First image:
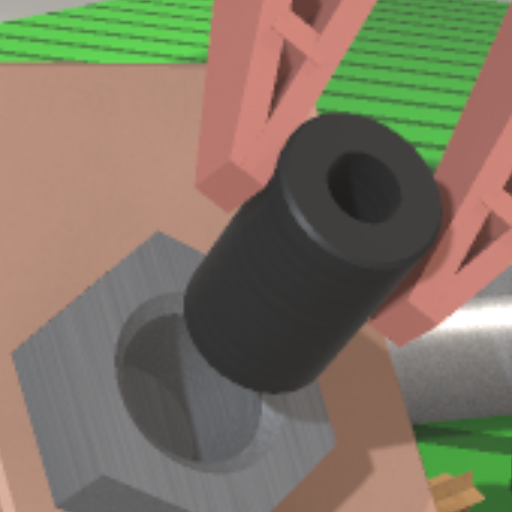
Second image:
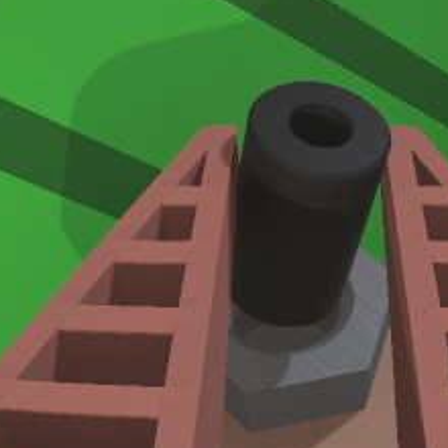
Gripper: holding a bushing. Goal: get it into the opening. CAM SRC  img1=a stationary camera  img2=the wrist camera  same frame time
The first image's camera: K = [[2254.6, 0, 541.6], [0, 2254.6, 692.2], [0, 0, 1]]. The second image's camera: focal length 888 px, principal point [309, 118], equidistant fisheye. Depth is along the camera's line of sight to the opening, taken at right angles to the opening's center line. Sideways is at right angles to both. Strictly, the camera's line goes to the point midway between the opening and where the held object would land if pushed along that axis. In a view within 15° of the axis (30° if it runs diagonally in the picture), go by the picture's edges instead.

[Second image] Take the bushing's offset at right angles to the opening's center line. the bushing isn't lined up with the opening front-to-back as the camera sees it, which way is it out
forward, toward the camera

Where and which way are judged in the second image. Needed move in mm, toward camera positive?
-4.3 mm

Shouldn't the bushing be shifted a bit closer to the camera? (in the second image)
No

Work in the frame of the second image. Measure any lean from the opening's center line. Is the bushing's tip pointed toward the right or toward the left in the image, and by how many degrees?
Toward the left, 10°

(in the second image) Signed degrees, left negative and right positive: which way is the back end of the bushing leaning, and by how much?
+10°

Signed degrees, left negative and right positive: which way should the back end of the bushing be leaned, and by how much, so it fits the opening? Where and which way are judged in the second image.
-10°
